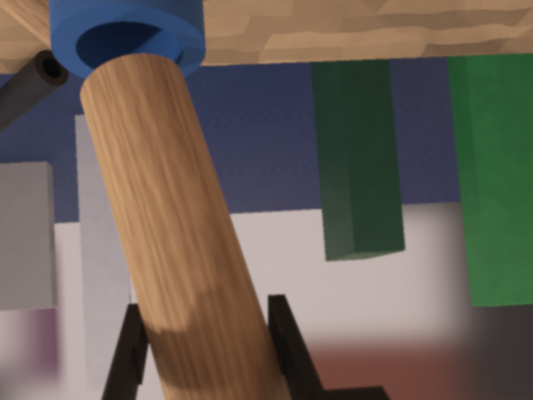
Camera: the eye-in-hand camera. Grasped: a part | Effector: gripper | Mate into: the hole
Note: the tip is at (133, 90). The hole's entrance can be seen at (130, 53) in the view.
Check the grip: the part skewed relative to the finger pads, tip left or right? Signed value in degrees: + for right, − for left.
-13.8
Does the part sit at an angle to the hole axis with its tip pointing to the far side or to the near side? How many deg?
Far side, 10.6°
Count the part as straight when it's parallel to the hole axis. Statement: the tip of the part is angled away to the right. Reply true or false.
false
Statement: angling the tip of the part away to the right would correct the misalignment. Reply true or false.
true
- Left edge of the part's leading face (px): (81, 99)
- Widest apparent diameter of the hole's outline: 108 px
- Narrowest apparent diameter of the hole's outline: 57 px
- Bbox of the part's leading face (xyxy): [80, 53, 182, 121]
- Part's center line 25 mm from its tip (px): (156, 166)
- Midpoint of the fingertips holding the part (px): (207, 316)
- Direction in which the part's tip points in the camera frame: [-0.30, -0.93, 0.20]
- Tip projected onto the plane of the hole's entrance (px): (131, 53)
